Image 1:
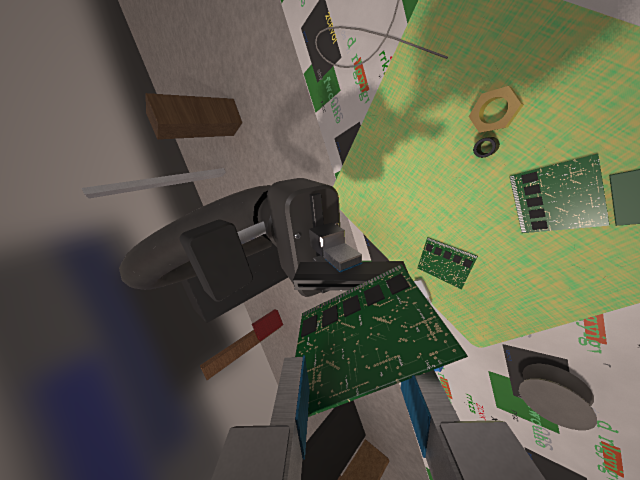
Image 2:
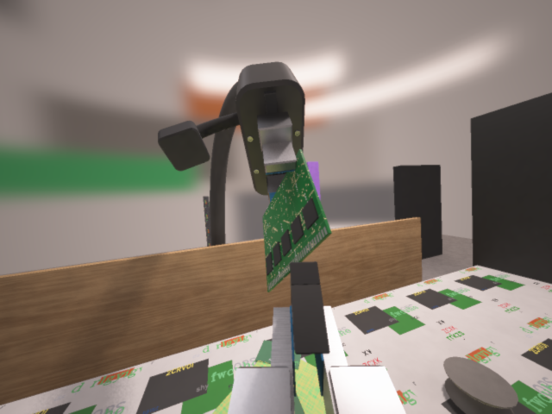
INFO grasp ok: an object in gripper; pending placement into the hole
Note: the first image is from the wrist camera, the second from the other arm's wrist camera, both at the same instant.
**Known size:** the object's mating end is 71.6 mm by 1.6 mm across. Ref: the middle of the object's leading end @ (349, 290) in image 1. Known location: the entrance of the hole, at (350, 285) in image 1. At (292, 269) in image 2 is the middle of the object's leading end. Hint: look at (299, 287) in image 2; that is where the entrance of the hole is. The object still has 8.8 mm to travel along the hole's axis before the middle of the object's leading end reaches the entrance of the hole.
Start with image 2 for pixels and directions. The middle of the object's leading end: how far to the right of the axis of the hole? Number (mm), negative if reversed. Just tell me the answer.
-3.0
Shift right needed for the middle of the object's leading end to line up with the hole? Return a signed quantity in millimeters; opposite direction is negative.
+3.0
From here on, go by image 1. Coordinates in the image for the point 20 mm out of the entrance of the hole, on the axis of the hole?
(349, 307)
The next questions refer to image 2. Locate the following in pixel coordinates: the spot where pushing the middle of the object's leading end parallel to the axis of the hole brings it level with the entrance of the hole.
(293, 287)
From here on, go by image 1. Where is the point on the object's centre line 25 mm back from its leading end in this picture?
(354, 317)
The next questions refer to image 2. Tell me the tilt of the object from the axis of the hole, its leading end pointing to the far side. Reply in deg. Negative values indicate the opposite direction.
-6
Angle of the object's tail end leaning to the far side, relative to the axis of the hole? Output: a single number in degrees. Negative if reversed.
+6
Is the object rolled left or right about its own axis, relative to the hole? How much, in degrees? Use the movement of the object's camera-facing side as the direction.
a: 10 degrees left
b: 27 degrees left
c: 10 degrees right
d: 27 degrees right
d
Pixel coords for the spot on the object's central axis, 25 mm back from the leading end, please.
(285, 231)
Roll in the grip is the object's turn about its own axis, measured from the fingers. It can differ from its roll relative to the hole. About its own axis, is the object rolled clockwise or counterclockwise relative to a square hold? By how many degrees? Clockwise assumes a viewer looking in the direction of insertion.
27 degrees counterclockwise
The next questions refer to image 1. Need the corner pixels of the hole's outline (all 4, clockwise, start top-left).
(298, 283), (405, 284), (405, 287), (298, 286)
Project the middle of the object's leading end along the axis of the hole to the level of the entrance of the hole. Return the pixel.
(349, 282)
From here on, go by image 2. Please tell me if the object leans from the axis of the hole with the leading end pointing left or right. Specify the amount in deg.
6 degrees right
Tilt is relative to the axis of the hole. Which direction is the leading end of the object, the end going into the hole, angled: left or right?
right
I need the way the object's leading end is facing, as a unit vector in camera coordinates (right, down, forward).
[0.11, 0.74, -0.67]
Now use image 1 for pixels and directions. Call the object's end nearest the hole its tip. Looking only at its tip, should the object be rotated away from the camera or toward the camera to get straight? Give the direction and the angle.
Toward the camera, 6°
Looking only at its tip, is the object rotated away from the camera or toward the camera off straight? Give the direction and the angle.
Away from the camera, 6°
